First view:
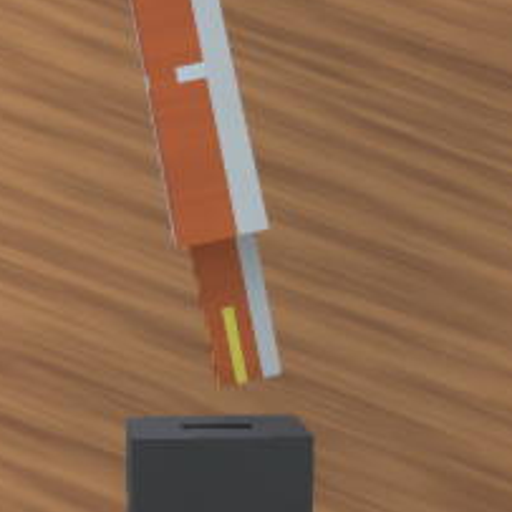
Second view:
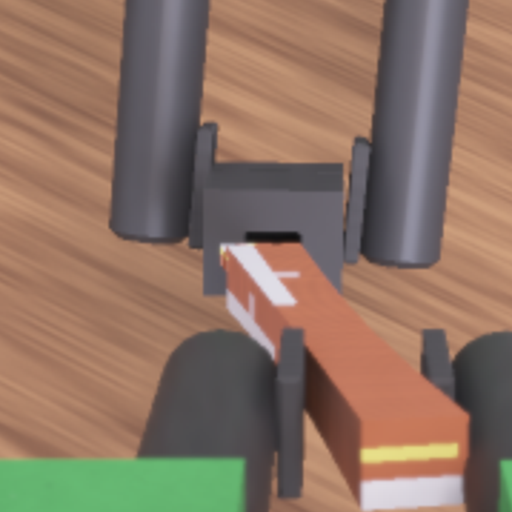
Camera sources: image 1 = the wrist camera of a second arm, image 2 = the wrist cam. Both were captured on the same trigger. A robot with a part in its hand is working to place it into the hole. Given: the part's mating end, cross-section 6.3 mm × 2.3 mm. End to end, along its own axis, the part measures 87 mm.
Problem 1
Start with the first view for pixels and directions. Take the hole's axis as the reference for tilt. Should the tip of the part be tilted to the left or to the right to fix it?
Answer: The tip should be tilted to the left.
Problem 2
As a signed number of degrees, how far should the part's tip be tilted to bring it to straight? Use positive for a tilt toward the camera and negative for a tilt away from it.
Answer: +2°
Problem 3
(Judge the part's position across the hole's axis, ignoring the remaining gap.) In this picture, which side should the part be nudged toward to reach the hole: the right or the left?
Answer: It should be nudged toward the left.
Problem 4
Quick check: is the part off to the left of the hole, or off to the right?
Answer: It's off to the right.
